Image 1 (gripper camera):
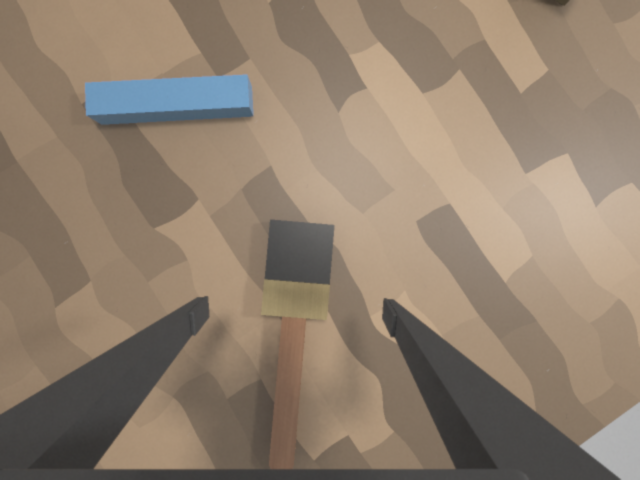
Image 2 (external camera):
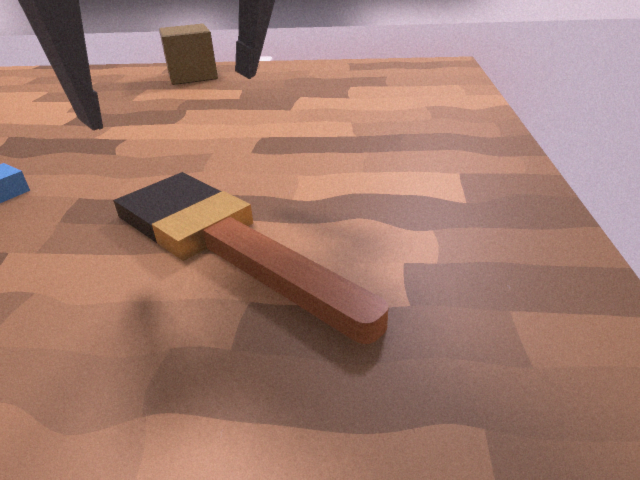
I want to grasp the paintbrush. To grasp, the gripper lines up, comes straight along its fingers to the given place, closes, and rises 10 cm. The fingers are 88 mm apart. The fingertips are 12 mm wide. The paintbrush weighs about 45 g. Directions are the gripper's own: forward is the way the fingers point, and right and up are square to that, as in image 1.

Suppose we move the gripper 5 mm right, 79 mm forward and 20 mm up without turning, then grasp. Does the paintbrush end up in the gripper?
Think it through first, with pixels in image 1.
Open fingertips: [253, 235] and [366, 237]
Their height above the table: 5 mm
Way in: clear.
The fingers overlap it by 8 mm from their tips.
Width at the pads: 50 mm
Once gripped, the pads press on it about 5° from head-on.
Weight: about 45 g
Center of mass: [294, 316]
The pads can hold that.
Answer: Yes.
